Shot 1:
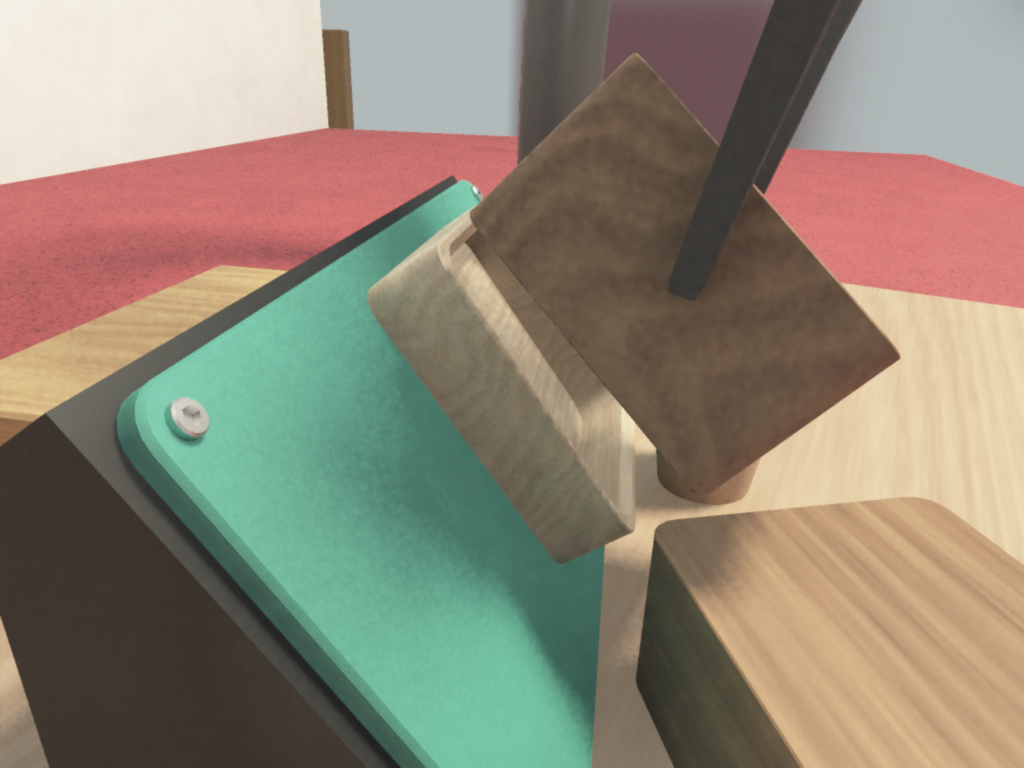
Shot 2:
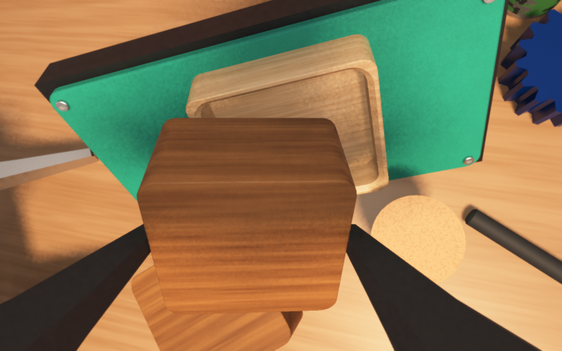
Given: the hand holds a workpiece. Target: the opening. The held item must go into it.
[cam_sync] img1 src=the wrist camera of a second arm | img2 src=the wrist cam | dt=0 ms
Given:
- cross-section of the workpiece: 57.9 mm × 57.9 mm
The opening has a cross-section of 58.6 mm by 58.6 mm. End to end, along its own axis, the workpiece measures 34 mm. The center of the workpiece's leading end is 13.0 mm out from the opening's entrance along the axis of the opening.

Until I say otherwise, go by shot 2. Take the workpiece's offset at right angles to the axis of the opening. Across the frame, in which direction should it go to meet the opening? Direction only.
right

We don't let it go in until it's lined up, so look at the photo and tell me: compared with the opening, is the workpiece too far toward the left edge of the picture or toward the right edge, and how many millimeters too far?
Toward the left edge, 17.3 mm

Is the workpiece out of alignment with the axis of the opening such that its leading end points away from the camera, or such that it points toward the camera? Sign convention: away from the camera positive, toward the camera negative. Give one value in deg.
10

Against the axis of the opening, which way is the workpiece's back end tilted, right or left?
right

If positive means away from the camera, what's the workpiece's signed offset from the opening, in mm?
+5.2 mm

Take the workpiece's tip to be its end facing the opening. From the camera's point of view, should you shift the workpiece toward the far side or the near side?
The near side

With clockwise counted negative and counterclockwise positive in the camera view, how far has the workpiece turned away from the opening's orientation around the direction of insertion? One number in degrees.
-17°

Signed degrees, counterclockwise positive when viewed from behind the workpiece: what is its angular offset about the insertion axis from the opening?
-17
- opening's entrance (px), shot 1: [558, 340]
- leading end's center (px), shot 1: [608, 341]
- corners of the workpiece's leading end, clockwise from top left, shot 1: [459, 208], [548, 235], [712, 432], [703, 507]
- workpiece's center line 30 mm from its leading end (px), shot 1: [739, 232]
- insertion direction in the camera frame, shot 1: [-0.82, 0.46, 0.34]
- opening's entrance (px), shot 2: [297, 151]
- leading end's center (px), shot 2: [251, 186]
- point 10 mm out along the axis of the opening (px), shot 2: [298, 171]
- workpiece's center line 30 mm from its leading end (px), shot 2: [250, 247]
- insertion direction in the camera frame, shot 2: [-0.01, -0.75, 0.67]
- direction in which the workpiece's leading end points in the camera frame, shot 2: [-0.05, -0.61, 0.79]
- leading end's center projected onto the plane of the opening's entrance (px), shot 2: [252, 161]
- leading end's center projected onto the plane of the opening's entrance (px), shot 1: [550, 373]

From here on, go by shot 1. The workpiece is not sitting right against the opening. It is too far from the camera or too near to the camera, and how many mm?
Too near to the camera, by 17.4 mm.

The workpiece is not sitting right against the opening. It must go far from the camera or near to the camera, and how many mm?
Far from the camera, by 17.4 mm.

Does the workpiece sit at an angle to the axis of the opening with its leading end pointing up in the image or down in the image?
down

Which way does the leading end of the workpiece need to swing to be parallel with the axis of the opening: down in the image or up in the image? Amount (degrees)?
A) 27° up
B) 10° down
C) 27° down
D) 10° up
D

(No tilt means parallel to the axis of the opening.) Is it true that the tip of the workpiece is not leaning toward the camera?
No

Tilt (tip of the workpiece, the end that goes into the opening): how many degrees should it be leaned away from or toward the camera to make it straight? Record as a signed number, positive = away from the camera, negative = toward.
2°

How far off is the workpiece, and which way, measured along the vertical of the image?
5.0 mm toward the bottom

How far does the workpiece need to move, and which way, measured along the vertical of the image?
5.0 mm toward the top
